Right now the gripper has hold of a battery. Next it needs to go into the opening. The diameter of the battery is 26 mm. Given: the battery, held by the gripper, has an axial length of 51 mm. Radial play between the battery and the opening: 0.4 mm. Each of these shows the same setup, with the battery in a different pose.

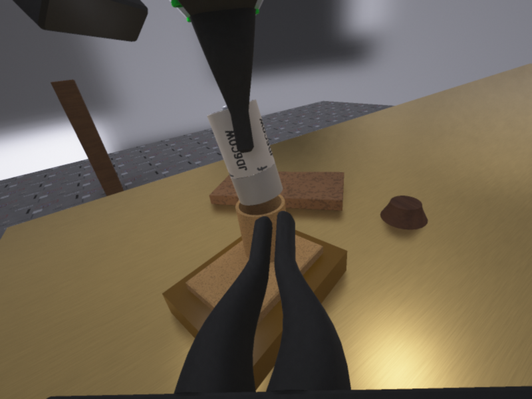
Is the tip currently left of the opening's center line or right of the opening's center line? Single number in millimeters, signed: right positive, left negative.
1.5
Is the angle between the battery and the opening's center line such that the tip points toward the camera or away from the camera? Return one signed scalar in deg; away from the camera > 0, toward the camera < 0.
-7
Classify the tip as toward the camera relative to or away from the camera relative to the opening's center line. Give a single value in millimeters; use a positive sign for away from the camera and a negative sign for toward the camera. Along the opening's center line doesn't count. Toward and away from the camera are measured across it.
-5.8
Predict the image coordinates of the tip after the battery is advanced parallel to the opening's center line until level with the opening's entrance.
(263, 207)
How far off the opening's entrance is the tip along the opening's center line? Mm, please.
8.7 mm

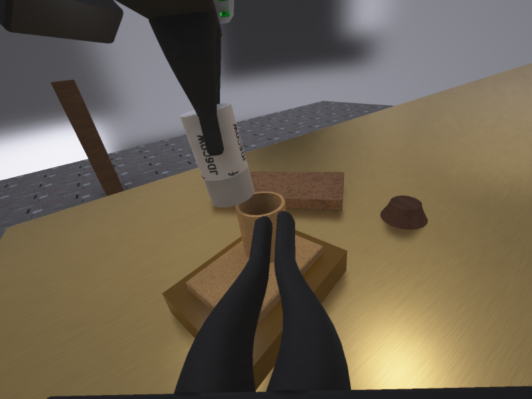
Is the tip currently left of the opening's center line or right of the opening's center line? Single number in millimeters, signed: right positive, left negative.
-15.2
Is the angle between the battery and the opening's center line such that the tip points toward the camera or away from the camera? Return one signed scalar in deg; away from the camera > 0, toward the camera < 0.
-2
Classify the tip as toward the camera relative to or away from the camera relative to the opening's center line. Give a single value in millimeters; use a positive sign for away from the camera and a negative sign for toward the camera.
-1.3
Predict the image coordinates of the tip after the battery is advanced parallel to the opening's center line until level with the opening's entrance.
(235, 208)
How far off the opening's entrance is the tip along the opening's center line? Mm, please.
8.6 mm

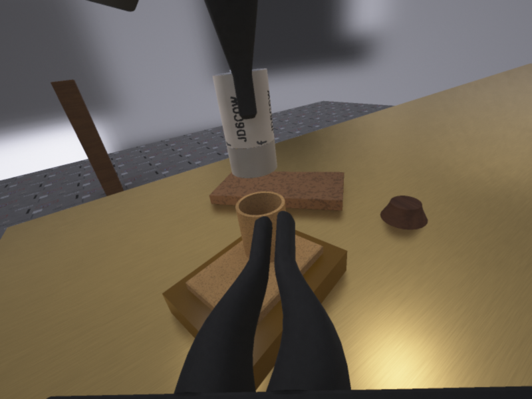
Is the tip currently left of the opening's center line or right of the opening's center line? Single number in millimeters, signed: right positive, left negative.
-0.1
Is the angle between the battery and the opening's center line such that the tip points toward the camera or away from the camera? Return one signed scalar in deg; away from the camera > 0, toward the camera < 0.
0
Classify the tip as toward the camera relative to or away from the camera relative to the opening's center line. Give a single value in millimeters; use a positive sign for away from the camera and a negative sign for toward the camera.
0.1
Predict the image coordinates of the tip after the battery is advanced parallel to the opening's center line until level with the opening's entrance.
(259, 203)
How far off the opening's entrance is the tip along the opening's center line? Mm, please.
22.7 mm

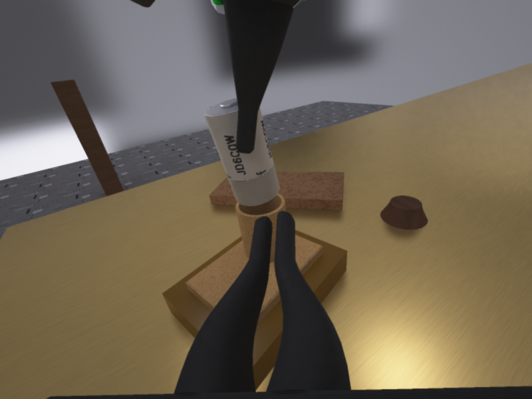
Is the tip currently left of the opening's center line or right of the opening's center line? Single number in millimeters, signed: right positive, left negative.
-0.5
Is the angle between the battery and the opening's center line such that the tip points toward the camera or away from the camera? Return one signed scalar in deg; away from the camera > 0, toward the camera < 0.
5
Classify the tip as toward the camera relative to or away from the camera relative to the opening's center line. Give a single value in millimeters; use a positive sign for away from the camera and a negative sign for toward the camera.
-5.6
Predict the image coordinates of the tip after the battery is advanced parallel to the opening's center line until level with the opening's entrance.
(260, 207)
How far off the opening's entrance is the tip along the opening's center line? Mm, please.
10.5 mm
